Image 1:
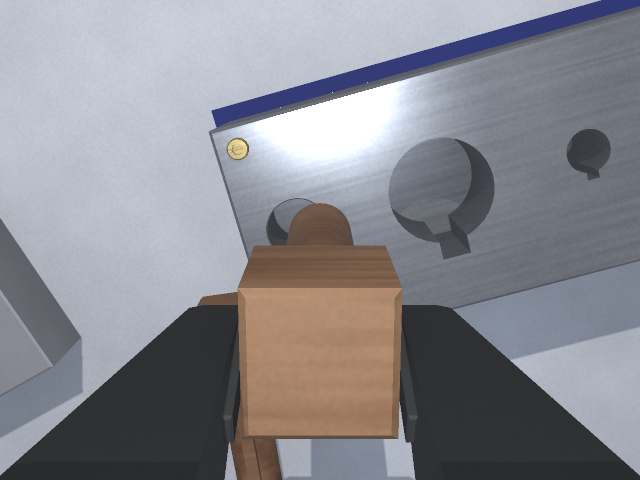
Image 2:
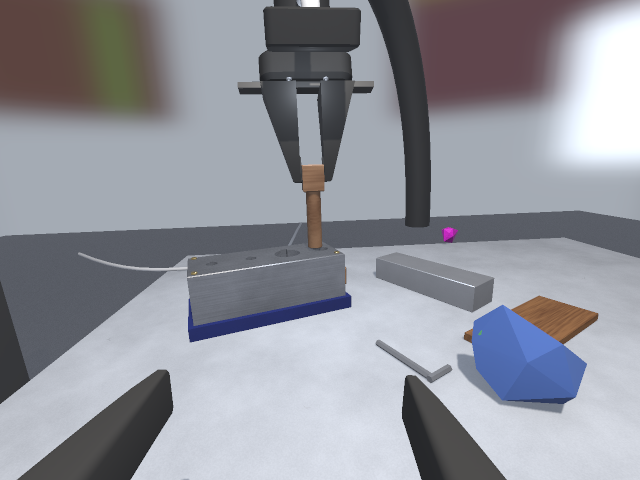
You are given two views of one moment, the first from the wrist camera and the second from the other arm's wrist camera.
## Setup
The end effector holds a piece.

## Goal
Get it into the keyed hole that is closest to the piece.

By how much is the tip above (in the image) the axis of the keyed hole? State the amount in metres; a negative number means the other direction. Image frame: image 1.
-0.0003
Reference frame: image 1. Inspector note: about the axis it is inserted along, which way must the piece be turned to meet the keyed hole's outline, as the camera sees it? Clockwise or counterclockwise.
counterclockwise
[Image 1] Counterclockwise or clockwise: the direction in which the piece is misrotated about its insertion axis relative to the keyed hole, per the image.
clockwise
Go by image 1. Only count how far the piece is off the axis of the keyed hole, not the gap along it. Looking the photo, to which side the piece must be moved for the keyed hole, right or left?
Left
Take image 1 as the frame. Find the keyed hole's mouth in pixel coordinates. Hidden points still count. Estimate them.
[298, 229]
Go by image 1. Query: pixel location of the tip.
[319, 232]
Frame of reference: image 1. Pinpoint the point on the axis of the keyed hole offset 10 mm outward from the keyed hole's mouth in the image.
[296, 238]
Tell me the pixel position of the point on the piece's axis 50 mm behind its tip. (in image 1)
[319, 296]
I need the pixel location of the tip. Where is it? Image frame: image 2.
[315, 246]
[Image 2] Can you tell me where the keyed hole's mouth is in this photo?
[320, 248]
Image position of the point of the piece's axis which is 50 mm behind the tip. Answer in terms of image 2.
[313, 196]
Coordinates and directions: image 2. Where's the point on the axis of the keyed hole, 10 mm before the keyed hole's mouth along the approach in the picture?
[320, 238]
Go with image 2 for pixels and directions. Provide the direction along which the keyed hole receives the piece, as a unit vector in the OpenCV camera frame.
[0.03, 0.97, 0.24]
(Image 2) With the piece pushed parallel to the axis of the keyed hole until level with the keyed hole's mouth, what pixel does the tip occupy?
[315, 248]
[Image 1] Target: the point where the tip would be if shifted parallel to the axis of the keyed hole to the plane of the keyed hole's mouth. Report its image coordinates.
[319, 231]
